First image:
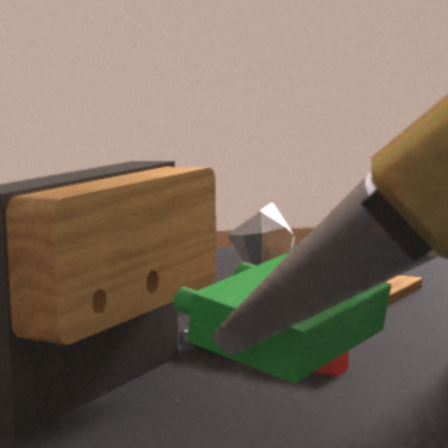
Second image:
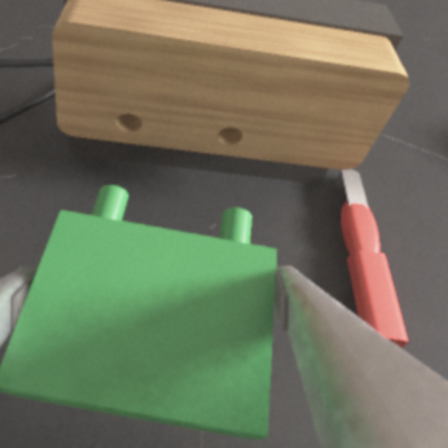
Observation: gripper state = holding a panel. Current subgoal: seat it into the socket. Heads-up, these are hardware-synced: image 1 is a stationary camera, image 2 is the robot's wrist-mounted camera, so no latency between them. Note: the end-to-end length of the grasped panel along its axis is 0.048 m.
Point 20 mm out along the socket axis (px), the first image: (177, 297)
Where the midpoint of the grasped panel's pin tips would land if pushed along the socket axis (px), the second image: (182, 118)
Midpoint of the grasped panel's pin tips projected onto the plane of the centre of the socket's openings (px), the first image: (126, 276)
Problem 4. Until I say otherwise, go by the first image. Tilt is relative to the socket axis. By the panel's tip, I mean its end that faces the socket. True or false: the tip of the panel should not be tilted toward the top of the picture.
True
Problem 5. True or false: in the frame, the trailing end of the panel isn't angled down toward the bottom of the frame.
False
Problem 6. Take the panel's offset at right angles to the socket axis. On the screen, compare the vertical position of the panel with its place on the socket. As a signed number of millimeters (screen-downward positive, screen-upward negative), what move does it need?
+5.2 mm
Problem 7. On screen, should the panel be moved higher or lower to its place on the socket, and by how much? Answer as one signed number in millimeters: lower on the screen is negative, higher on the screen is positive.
-5.2 mm
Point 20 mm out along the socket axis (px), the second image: (176, 177)
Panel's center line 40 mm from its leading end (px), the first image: (322, 322)
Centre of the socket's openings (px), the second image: (180, 129)
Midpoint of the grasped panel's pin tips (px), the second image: (176, 202)
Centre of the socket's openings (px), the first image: (127, 291)
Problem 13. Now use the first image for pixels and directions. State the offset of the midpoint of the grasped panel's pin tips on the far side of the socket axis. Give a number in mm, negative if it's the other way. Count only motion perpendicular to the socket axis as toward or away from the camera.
-1.3
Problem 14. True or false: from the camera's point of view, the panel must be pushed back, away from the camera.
True
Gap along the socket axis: 32.2 mm
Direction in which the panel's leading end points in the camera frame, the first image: [-0.70, -0.27, 0.66]
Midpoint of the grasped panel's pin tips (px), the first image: (210, 285)
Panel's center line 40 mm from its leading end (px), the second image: (140, 371)
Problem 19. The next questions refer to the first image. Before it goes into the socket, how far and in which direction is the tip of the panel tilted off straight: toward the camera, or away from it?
3° away from the camera
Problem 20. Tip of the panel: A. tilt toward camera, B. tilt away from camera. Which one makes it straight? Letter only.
A
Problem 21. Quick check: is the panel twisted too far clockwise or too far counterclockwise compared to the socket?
counterclockwise
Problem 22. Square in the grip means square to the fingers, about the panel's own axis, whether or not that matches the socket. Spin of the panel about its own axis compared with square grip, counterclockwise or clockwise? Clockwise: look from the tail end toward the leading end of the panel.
Clockwise
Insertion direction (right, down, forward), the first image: [-0.78, -0.08, 0.63]
